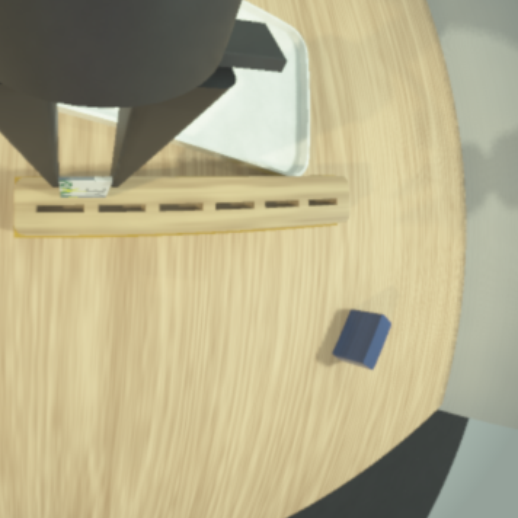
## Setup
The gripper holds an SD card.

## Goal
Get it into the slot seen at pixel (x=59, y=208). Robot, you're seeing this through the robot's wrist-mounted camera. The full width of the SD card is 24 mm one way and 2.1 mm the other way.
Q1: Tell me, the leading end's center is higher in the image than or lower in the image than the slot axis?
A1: Higher
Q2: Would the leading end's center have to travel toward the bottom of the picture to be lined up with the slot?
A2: Yes
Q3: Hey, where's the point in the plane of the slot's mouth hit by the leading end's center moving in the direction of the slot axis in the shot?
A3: (82,196)
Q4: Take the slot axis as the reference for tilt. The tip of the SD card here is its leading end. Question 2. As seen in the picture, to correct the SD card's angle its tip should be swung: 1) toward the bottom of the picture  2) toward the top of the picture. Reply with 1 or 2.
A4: 2
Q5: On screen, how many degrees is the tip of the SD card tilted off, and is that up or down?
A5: 10°, down
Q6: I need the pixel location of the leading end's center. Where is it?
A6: (83,195)
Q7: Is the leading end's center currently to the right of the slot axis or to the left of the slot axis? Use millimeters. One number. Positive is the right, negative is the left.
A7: 12.4
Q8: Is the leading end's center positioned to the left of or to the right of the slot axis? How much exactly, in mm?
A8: Right, 12.4 mm
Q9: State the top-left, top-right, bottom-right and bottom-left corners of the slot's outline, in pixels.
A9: (35,204), (84,204), (84,212), (35,212)
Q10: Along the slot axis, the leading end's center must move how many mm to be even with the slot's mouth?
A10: Unclear when looking along the axis: probably 0 to 19 mm. A look from the side would settle it.
